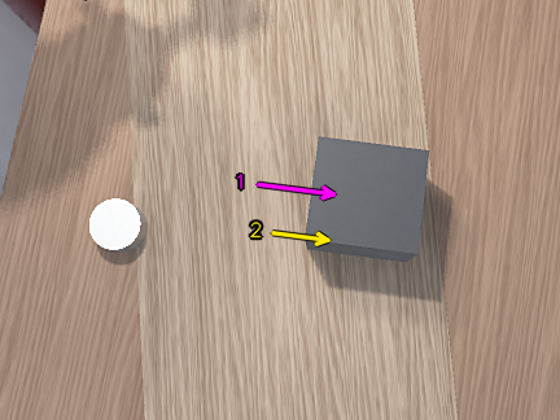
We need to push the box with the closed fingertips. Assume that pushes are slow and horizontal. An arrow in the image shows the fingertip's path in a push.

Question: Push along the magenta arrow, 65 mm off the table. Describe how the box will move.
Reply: It slides along with almost no turn.
